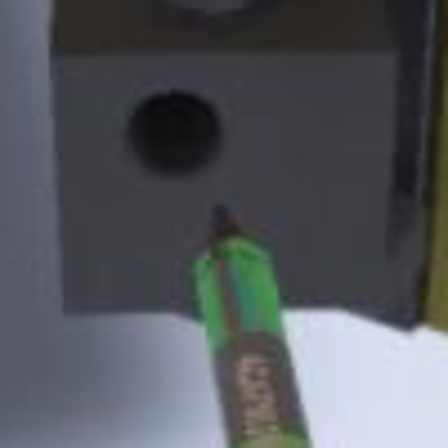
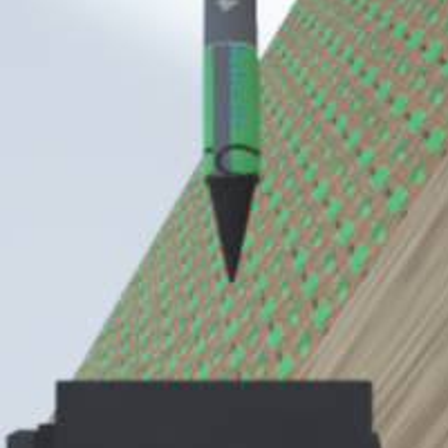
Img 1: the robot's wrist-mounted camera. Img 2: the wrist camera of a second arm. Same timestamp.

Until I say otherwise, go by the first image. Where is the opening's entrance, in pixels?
(175, 135)

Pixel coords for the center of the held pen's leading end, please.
(220, 208)

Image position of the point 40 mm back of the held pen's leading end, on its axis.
(261, 407)

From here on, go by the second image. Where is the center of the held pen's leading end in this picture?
(231, 282)

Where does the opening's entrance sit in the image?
(241, 393)

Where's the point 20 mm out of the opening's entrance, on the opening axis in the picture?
(238, 246)

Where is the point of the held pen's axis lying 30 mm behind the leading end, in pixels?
(231, 65)

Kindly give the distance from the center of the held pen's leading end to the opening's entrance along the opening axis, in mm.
14.3 mm

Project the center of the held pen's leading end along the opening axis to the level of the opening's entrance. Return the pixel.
(233, 391)

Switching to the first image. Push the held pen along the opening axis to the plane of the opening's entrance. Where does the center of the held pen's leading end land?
(213, 148)

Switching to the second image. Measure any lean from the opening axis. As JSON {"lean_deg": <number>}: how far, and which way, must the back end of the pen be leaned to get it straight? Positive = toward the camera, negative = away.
{"lean_deg": -2.2}

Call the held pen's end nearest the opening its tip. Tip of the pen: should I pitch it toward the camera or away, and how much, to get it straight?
Toward, 2.2°

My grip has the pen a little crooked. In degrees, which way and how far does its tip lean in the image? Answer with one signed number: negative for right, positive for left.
1.8°

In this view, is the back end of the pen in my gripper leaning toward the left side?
No

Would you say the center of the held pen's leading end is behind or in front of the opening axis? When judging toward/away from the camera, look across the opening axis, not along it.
in front

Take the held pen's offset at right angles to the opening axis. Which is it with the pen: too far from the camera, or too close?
Too close to the camera, 4.5 mm.

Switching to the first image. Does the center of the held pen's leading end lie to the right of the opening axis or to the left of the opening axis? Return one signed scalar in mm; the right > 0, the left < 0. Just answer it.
4.1

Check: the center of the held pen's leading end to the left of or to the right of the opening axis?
right

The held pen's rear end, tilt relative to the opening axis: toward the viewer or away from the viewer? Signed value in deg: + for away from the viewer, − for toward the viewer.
-1.2

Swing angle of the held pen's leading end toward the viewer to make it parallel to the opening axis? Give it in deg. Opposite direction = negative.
1.2
